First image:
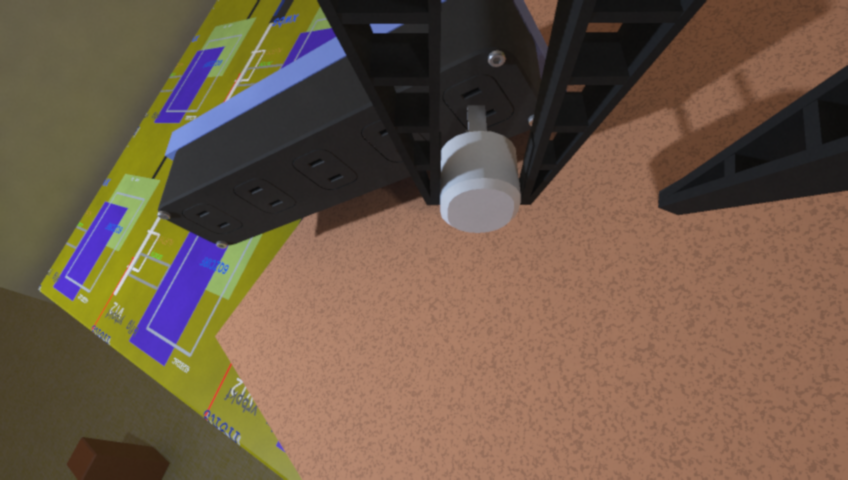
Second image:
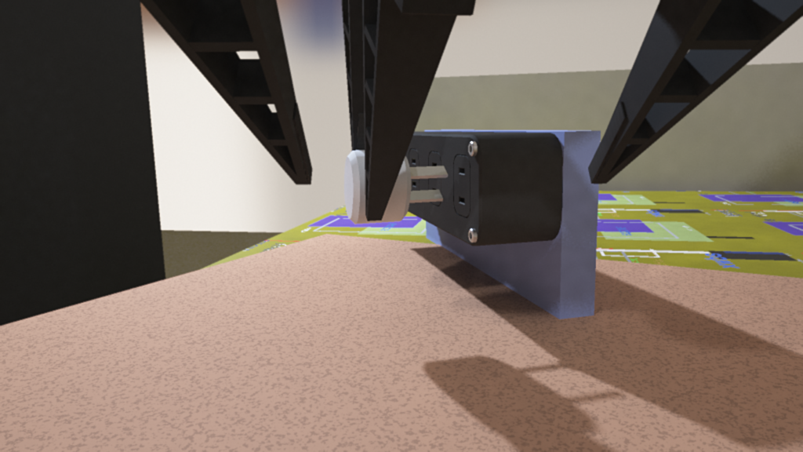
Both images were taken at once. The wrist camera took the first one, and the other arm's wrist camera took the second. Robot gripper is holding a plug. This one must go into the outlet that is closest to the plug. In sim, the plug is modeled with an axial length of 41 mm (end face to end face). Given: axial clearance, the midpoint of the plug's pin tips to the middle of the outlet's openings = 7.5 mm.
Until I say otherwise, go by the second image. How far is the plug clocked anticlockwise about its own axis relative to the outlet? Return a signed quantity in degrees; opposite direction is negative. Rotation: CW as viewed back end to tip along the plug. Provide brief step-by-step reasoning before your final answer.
Across its tip, its midline runs from [441, 196] to [446, 170]
Matched to the outlet, that would run from [444, 200] to [443, 167]
So it's rolled about 32° clockwise
Final answer: -32
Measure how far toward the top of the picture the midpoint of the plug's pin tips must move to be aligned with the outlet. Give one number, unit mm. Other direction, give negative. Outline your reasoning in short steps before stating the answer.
Tip at [443, 183], outlet at [461, 185]
Gap along the axis ≈ 7.5 mm
Pushed straight in, it lands at [460, 182]
Its miss has a component of 3.0 px toward the top of the picture
Scale that way ≈ 2.32 px/mm
Offset = 3.0 / 2.32 = 1.3 mm
Final answer: -1.3
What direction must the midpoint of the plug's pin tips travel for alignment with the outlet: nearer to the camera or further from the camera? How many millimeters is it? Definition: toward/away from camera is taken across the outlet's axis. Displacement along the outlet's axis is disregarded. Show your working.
The second image: tip at [443, 183], outlet at [461, 185]
The first image: tip at [474, 118], outlet at [478, 104]
Let g be the gap along the axis, d the offset away from the second image's camera, and s the offset downward in the second image
s ≈ -1.3 mm
In the second image it looks 7.5 mm out along the axis: 0.94 g + 0.34 d = 7.5
In the first image it looks -1.9 mm across the axis (right is positive): -0.86 d + 0.51 s = -1.9
Solving: g = 7.5 mm, d = 1.4 mm
Final answer: nearer, 1.4 mm
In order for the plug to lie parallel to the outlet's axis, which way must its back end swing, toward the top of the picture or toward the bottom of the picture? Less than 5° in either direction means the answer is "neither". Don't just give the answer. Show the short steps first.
Tip at [443, 183]
30 mm back along its center line: [375, 186]
If it were straight, that would be at [375, 186]
The difference has a component of 0.0 px toward the bottom of the picture
At about 2.4 px/mm, that's 0.0 / 2.4 = 0.0 mm
Its back end leans asin(0.0 / 30) = 0° that way
Final answer: neither
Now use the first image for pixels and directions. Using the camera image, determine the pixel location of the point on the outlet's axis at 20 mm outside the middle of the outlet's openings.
[481, 144]
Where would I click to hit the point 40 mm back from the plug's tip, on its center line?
[480, 208]
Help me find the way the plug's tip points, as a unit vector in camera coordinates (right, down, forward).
[0.00, -0.86, 0.50]
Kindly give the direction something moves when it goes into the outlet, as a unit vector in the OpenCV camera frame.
[0.00, -0.86, 0.50]
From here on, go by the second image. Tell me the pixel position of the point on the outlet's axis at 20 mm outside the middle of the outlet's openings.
[416, 188]
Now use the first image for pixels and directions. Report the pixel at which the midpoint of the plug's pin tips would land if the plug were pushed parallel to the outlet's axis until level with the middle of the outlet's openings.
[473, 103]
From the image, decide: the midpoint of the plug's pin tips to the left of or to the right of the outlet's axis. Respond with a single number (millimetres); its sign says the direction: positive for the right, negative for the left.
-1.9
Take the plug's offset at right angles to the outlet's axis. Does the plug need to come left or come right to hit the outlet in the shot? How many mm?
Right, 1.9 mm
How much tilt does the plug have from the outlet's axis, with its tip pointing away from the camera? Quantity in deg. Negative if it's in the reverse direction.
0
